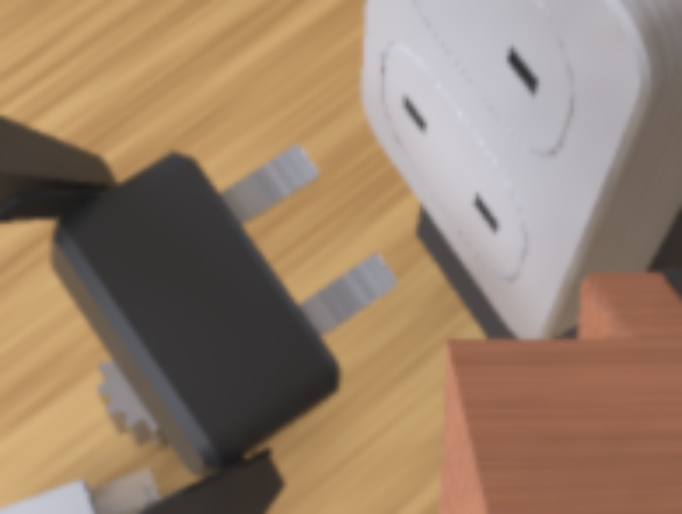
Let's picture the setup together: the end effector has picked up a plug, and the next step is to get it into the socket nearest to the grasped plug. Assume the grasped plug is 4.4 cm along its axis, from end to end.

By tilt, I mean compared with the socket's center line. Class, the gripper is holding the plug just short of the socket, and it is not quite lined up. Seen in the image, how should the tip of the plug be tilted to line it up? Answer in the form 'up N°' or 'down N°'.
down 5°

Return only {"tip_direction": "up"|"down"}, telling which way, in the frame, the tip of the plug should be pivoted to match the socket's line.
{"tip_direction": "down"}

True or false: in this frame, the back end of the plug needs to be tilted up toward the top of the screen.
True

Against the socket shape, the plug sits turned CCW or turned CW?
CW

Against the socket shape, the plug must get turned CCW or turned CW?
CCW

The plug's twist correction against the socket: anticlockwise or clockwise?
The twist correction is anticlockwise.

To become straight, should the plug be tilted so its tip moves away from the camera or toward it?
It should be tilted so its tip moves toward the camera.

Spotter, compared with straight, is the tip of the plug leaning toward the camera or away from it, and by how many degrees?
Away from the camera, 6°
